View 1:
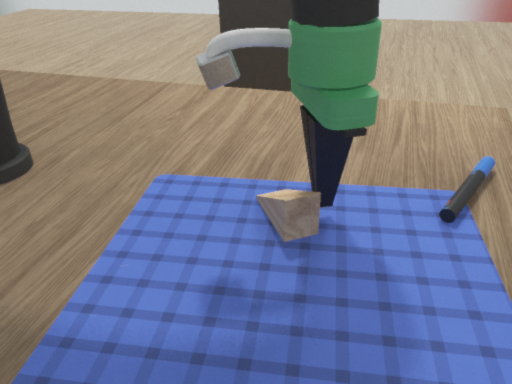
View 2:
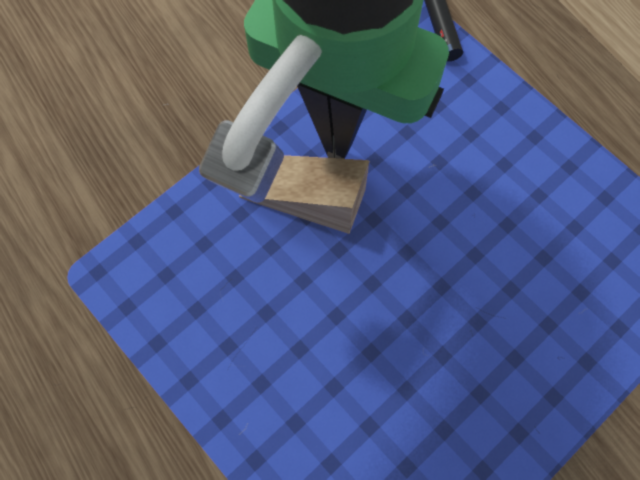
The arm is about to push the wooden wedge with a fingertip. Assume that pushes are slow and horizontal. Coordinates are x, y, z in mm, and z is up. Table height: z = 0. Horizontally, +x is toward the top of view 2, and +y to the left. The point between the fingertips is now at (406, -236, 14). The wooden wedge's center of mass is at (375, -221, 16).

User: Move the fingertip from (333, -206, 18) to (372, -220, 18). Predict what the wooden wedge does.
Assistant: It slides along with almost no turn.
